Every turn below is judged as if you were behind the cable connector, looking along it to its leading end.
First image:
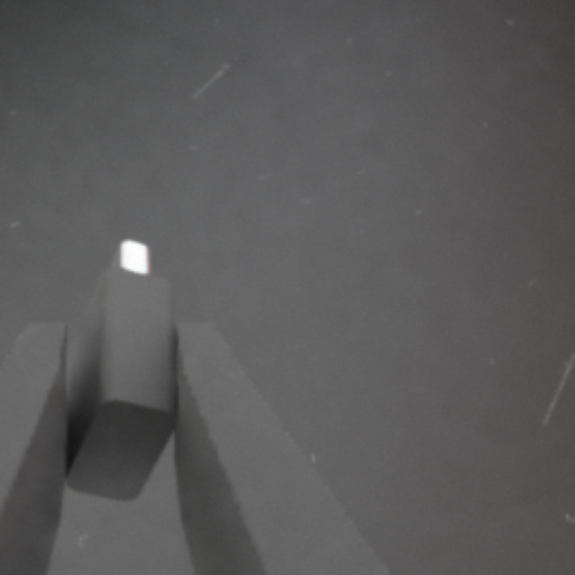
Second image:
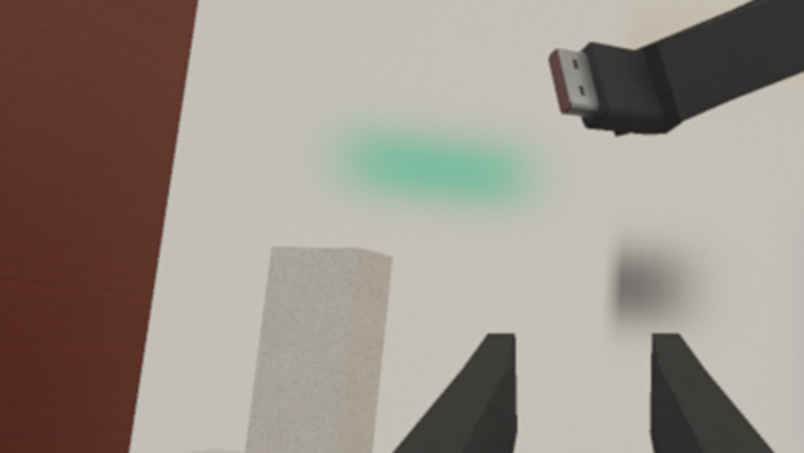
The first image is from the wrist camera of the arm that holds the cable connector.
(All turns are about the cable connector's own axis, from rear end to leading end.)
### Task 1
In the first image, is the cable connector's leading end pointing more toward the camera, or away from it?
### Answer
away

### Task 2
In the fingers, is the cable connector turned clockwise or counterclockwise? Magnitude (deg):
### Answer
clockwise, 19°
